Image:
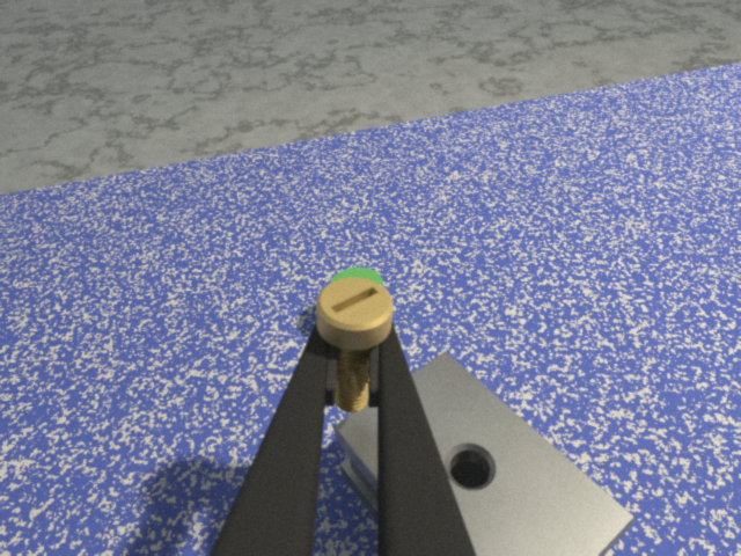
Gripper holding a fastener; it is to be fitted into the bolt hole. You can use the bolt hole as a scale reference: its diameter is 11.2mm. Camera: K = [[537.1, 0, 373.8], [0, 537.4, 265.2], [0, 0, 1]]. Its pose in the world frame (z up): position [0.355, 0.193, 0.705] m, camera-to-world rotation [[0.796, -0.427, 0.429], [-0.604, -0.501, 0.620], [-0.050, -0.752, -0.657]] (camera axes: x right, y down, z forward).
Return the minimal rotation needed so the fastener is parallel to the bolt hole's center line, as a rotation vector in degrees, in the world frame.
[-2, -6, 0]
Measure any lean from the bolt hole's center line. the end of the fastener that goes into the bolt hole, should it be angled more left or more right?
right
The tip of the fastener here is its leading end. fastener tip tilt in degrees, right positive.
-6
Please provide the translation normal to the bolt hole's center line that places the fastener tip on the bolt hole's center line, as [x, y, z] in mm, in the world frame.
[16.0, -33.4, 0.0]
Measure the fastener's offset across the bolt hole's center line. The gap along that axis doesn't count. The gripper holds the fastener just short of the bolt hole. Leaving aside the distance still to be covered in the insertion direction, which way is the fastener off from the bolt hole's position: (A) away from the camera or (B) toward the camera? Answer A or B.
A
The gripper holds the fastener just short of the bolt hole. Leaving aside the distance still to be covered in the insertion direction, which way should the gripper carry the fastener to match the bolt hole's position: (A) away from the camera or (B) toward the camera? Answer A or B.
B
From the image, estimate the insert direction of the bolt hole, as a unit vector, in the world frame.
[0.00, 0.00, -1.00]
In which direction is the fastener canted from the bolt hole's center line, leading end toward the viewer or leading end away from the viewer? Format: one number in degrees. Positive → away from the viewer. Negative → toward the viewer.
-2
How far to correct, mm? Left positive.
-33.5 mm
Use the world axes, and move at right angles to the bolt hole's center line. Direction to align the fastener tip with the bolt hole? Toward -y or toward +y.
-y
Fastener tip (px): [351, 399]
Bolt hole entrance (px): [470, 465]
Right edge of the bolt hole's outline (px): [490, 466]
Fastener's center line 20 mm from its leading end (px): [352, 353]
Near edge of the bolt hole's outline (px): [472, 485]
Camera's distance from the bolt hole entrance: 16.0 cm
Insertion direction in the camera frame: [0.05, 0.75, 0.66]
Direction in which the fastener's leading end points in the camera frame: [-0.05, 0.78, 0.63]
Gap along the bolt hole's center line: 8.4 mm
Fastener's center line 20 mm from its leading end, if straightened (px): [345, 355]
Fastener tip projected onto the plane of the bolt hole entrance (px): [353, 416]
